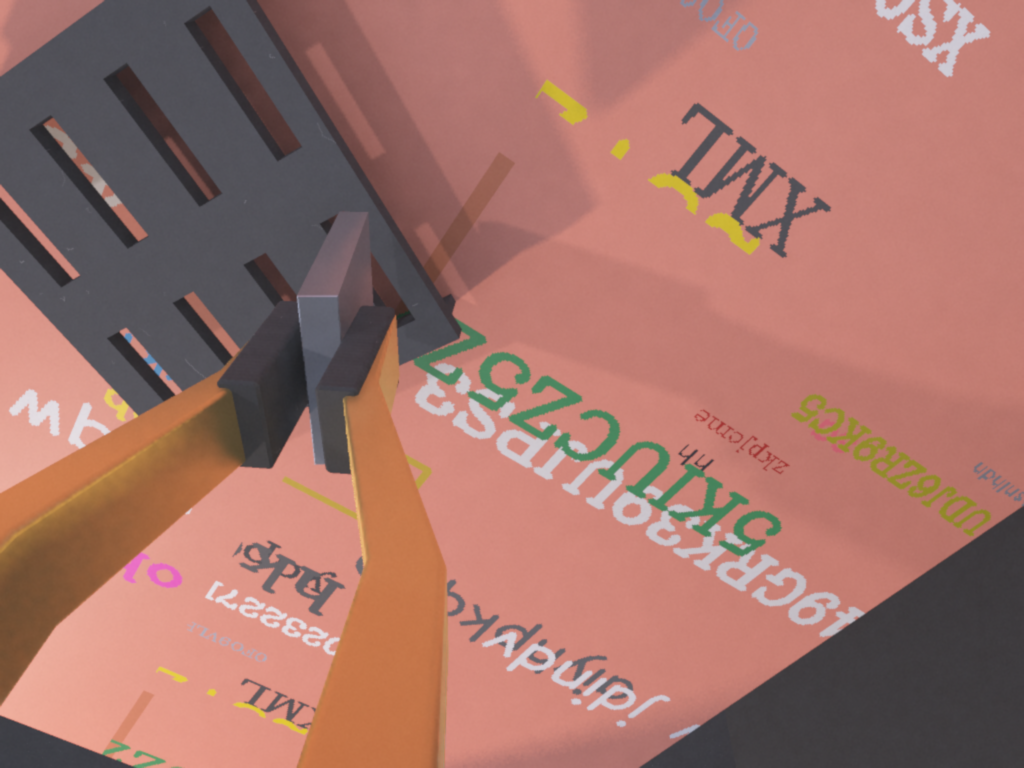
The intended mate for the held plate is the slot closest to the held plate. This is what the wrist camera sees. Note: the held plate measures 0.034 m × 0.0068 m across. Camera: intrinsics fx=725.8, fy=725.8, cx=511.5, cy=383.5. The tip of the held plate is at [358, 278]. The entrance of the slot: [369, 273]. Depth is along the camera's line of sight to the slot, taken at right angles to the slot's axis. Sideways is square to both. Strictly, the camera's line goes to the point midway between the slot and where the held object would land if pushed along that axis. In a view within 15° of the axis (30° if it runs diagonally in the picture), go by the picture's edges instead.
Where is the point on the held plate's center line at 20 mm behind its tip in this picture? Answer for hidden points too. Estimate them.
[349, 307]
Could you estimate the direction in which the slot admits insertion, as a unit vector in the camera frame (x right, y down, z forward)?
[0.06, -0.53, 0.85]
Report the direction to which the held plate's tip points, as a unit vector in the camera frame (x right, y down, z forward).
[-0.09, -0.45, 0.89]
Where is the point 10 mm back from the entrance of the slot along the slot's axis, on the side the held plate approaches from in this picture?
[360, 289]
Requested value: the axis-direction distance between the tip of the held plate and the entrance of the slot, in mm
11.8
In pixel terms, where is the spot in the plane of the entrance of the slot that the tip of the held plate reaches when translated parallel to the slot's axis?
[368, 260]
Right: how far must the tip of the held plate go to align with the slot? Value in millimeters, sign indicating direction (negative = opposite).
1.7
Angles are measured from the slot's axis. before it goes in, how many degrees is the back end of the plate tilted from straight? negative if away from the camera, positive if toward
+9°
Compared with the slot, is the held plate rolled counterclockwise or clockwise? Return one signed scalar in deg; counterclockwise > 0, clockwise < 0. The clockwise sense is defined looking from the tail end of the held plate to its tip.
-30
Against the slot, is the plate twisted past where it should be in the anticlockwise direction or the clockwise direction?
clockwise
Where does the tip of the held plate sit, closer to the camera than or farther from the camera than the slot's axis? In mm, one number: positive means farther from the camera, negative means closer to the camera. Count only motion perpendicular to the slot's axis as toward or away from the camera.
-3.2
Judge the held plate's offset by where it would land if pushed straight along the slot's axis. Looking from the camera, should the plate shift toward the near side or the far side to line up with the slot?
Far side
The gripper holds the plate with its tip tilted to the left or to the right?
The tip is tilted to the left.
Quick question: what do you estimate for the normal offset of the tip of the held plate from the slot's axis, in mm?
3.7
